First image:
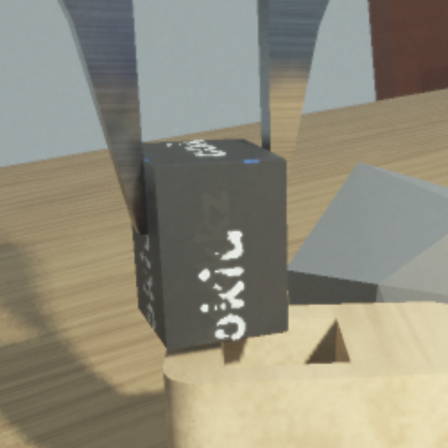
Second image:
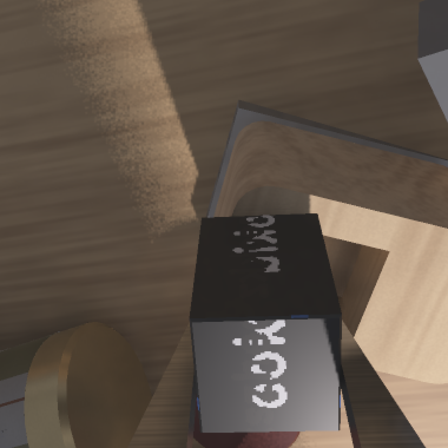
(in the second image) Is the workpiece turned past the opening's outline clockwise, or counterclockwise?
counterclockwise

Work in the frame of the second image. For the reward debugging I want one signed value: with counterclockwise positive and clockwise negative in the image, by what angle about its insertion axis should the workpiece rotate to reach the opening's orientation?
-17.8°

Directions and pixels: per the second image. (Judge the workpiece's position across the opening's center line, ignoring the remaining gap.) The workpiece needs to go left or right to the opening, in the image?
Right

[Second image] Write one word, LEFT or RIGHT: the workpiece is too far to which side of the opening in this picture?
LEFT

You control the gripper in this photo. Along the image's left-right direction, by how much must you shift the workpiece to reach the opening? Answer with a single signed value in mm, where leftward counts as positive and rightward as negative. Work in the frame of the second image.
-13 mm

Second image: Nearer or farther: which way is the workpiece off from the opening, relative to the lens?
Nearer
